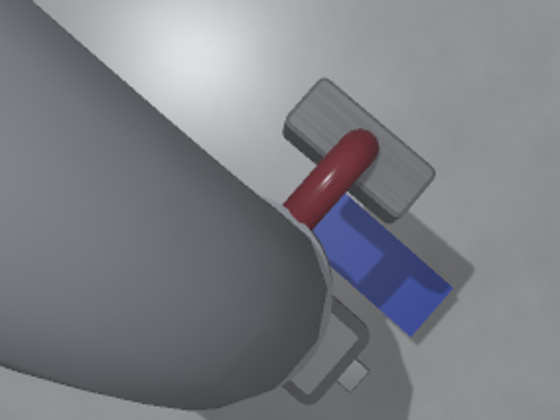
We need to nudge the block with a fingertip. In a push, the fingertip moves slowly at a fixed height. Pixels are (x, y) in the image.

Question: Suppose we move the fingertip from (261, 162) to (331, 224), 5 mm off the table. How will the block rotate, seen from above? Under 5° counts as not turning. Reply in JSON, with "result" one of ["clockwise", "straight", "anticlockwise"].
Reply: {"result": "straight"}
